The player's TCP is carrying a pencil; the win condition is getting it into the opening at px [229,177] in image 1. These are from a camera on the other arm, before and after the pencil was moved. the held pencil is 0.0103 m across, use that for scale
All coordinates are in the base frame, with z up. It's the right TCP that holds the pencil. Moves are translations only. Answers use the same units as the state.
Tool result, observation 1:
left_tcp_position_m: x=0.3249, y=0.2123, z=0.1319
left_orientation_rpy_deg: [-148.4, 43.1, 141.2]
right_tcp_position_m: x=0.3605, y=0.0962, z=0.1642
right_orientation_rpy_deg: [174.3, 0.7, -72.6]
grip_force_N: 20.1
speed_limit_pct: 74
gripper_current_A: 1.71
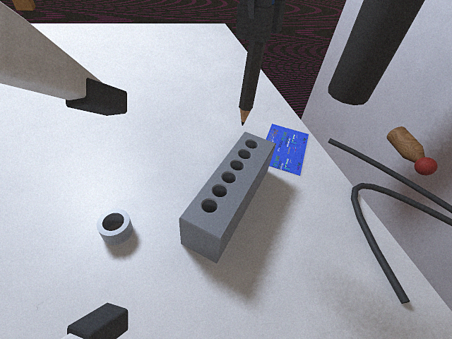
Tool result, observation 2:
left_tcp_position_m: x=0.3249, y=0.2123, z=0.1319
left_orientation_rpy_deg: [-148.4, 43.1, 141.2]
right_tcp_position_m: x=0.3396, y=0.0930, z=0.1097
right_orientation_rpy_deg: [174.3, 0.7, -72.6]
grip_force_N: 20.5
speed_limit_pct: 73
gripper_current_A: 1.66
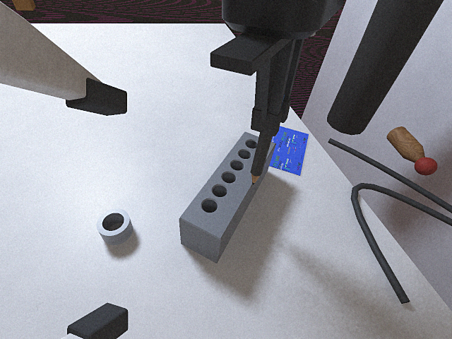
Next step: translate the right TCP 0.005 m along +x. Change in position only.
x=0.0050, y=0.0000, z=0.0000

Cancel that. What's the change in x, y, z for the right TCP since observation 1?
x=-0.0209, y=-0.0032, z=-0.0545
